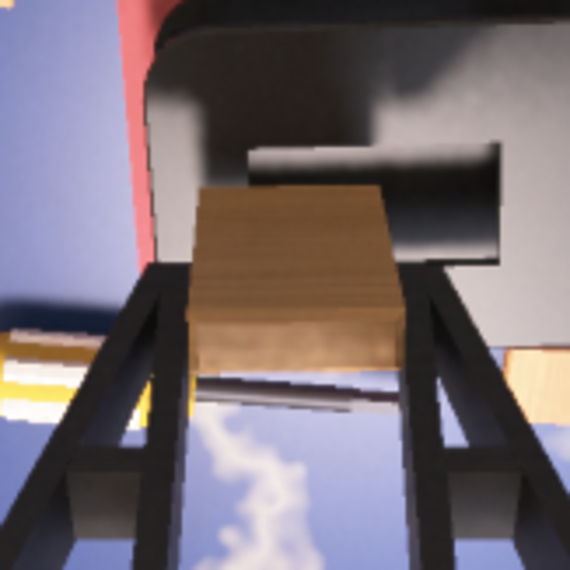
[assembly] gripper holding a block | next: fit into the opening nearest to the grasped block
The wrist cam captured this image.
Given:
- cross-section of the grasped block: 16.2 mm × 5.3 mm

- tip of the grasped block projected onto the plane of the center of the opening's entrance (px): (288, 191)
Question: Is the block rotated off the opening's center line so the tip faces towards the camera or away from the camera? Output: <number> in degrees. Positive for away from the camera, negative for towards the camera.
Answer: 2.2
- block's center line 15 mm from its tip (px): (292, 277)
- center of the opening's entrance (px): (375, 208)
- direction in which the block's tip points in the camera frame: [-0.04, -0.37, 0.93]
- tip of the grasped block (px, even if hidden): (288, 210)
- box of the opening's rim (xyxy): [247, 142, 502, 272]
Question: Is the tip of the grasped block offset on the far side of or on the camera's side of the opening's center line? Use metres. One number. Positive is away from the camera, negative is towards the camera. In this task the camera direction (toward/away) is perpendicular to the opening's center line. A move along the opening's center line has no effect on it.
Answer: -0.002
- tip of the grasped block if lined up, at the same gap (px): (377, 227)
